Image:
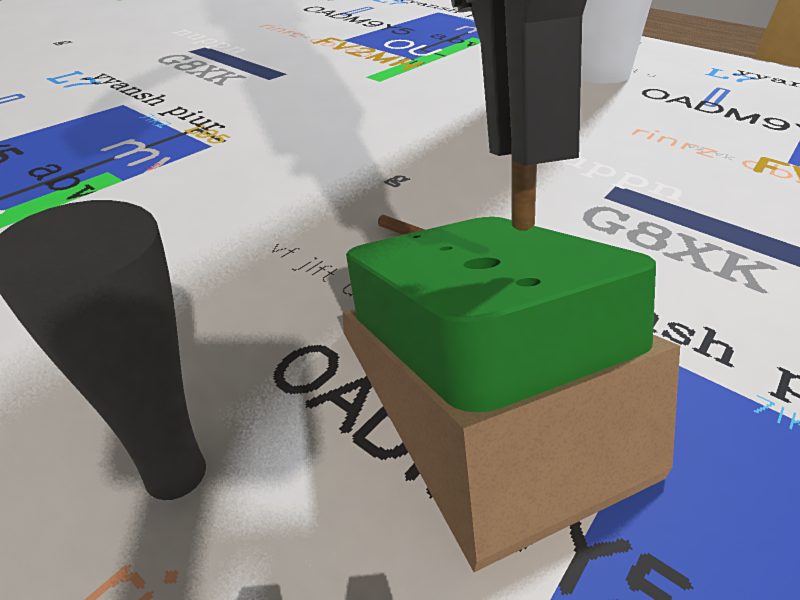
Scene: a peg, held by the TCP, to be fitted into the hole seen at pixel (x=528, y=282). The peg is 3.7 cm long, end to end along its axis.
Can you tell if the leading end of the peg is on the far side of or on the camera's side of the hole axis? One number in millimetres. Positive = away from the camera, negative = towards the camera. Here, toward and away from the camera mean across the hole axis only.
+7.3

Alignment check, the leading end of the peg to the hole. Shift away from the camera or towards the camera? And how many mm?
towards, 7.3 mm

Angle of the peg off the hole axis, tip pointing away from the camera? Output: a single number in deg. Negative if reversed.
+19

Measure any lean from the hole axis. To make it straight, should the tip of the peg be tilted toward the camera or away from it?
The tip should be tilted 19° toward the camera.

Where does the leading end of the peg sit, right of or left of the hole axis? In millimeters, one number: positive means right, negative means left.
-0.6

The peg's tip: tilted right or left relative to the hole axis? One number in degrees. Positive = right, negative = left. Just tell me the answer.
-3

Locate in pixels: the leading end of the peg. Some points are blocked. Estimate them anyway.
(523, 226)

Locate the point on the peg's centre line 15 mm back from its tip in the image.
(524, 168)

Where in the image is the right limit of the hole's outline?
(540, 281)

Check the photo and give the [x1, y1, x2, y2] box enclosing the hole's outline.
[515, 277, 540, 286]

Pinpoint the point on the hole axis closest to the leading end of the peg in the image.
(525, 233)

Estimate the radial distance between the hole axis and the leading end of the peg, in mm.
7.4 mm

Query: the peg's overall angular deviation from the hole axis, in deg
19°
